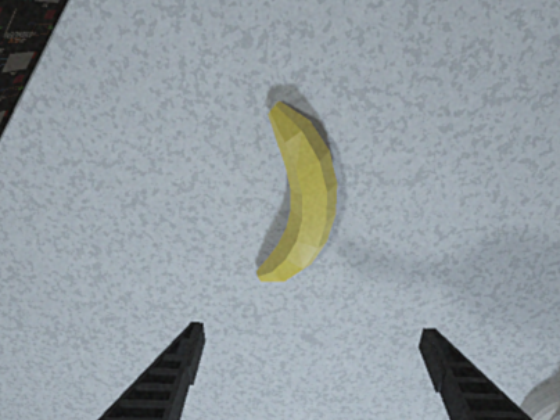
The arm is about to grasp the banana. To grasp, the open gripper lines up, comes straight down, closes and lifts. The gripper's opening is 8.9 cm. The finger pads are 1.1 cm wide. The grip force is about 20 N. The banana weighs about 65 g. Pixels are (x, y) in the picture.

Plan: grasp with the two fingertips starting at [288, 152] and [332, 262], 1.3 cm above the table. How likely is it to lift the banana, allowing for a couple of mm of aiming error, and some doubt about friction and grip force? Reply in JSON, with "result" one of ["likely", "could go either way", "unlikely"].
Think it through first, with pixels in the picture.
Way in: a finger hits the banana at [295, 154].
Answer: {"result": "unlikely"}
